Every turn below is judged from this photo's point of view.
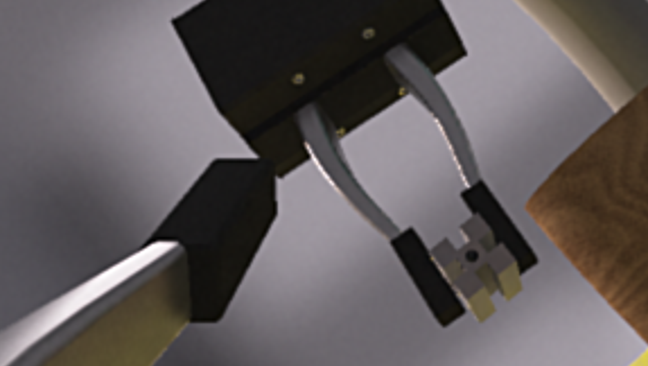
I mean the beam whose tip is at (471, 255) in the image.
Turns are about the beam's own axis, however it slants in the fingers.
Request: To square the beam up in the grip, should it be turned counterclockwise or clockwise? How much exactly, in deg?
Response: 5° clockwise
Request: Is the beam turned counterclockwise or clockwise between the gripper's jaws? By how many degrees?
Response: 5° counterclockwise
